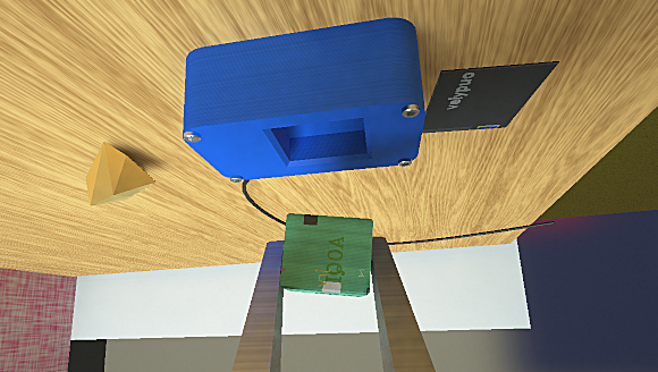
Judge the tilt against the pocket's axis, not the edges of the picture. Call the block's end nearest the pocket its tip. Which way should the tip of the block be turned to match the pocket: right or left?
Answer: Left
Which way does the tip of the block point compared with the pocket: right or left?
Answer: Right
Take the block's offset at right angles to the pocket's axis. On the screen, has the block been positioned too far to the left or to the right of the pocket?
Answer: It has been positioned too far to the right.
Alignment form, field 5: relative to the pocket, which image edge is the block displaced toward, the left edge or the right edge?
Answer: Right edge
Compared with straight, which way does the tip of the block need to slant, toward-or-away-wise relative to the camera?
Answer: Away from the camera
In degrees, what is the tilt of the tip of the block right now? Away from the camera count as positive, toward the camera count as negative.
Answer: -2°
